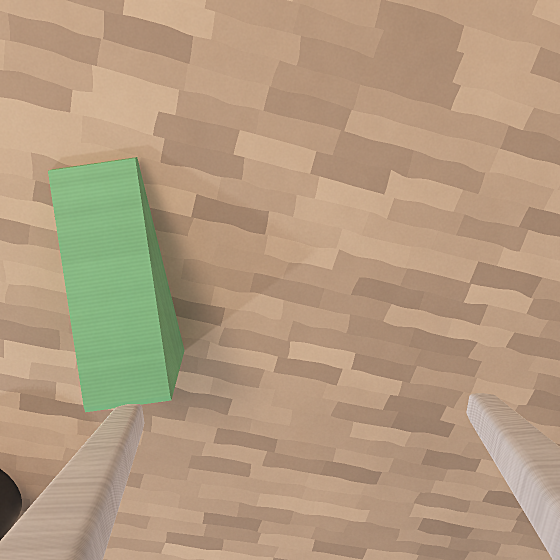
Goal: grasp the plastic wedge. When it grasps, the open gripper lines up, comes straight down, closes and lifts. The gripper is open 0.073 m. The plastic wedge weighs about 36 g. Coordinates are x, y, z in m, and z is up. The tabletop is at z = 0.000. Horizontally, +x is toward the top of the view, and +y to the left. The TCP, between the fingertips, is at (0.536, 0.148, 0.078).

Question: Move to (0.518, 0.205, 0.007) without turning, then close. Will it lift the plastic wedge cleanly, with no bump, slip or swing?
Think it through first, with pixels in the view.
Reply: Open fingertips: (34, 333) and (234, 328)
Their height above the table: 0.007 m
Way in: clear.
The fingers overlap it by 0.021 m from their tips.
Width at the pads: 0.029 m
Once gripped, the pads press on it about 5° from head-on.
Weight: about 36 g
Center of mass: (123, 306), 0.012 m horizontally from the middle of where it's gripped
The pads can hold that.
Answer: Yes

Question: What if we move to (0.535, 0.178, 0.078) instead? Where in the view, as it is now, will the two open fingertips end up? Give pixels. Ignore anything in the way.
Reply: (9, 422) and (340, 412)

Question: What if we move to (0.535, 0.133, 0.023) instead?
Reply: (227, 308) and (445, 303)

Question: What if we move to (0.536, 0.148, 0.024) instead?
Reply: (179, 306) and (400, 301)

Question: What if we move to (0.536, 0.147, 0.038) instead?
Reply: (175, 327) and (417, 321)

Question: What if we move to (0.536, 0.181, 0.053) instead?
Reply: (41, 357) and (314, 350)

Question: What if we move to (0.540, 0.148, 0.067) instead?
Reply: (151, 370) and (451, 362)

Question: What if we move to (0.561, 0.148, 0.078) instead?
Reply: (129, 313) and (486, 305)

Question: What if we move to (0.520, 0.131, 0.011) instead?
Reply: (235, 329) and (432, 324)
